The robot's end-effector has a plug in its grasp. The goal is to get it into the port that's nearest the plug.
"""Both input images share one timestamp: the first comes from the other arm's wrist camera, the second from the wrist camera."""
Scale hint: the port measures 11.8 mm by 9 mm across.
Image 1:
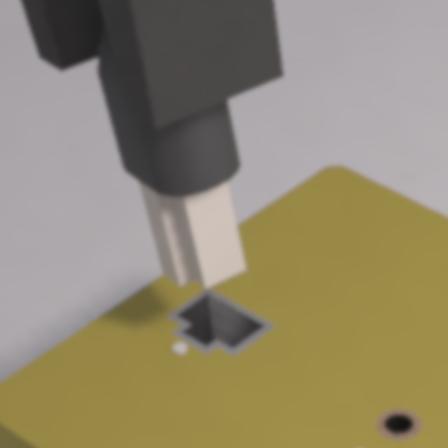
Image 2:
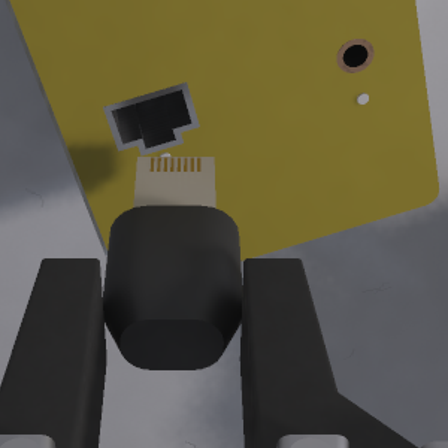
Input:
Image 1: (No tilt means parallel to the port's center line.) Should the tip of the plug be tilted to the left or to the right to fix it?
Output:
The tip should be tilted to the left.
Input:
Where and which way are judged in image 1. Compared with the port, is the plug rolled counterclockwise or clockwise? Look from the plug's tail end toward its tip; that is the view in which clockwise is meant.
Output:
Clockwise
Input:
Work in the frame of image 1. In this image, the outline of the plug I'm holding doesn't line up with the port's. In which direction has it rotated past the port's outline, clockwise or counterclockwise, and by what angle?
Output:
Clockwise, 14°.
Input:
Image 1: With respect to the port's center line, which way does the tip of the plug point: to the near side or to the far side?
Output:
Near side
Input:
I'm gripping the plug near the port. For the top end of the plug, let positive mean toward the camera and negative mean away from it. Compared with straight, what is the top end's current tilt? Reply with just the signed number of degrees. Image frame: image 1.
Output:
-8
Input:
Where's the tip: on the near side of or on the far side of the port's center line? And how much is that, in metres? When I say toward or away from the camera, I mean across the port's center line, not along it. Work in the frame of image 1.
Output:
Near side, 0.0029 m
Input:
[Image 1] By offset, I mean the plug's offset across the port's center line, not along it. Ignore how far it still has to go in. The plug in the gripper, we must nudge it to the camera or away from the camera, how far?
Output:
Away from the camera, 2.9 mm.
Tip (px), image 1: (205, 265)
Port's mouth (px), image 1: (220, 320)
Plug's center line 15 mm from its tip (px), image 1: (182, 168)
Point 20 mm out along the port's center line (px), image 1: (208, 208)
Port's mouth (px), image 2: (152, 117)
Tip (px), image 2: (176, 173)
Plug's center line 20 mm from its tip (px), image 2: (173, 262)
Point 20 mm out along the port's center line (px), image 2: (170, 189)
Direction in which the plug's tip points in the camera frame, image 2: [0.00, -0.56, 0.83]
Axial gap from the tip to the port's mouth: 0.0127 m
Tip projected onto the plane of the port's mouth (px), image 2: (164, 129)
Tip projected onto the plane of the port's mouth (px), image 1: (212, 334)
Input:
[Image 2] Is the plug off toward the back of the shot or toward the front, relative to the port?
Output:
Toward the back
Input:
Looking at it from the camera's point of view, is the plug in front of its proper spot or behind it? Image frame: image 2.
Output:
behind
